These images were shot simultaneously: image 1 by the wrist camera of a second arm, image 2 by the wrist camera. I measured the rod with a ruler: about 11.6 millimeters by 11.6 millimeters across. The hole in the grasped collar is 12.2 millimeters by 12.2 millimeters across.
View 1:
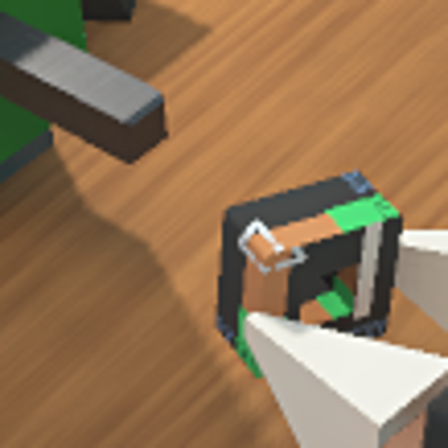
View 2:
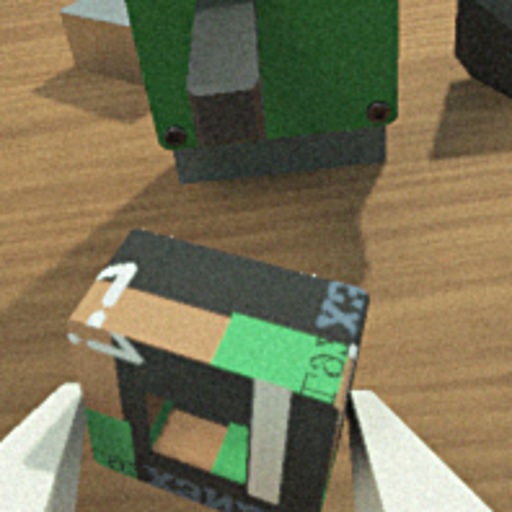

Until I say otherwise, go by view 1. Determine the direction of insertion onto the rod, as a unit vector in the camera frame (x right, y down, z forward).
[-0.77, -0.40, 0.50]
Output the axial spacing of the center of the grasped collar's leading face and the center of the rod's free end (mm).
34.8 mm
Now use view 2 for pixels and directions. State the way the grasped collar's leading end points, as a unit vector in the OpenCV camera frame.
[0.36, -0.58, 0.73]
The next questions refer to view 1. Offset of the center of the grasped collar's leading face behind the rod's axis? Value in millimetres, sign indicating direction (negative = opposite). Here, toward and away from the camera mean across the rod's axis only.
10.5
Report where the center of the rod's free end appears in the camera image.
[150, 131]
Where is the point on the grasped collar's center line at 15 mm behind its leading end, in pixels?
[326, 294]
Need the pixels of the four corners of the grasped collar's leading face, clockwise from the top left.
[223, 207], [360, 168], [344, 288], [214, 329]
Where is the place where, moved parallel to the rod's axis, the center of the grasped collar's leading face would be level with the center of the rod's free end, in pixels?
[157, 180]
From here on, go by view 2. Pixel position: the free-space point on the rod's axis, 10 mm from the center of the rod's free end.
[227, 151]
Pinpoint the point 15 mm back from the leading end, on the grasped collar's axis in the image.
[199, 432]
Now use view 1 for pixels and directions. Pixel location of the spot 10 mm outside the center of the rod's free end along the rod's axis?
[187, 150]
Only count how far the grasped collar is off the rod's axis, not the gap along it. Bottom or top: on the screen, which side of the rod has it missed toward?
bottom
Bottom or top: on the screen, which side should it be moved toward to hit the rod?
top
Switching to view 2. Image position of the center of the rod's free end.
[227, 117]
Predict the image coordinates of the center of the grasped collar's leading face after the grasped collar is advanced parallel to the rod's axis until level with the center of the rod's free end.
[239, 181]
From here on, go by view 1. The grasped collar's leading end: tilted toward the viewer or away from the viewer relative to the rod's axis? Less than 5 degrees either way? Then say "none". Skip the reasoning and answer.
away
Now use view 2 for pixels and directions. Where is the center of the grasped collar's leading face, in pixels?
[241, 336]
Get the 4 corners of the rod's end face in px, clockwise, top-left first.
[194, 96], [252, 89], [258, 137], [204, 144]
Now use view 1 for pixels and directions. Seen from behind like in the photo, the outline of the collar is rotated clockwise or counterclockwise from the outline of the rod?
clockwise
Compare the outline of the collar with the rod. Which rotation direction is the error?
Clockwise
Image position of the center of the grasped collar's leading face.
[286, 249]
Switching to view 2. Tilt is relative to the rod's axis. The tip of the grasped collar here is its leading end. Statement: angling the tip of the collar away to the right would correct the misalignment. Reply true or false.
false
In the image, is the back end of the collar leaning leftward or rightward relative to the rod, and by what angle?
Leftward, 20°
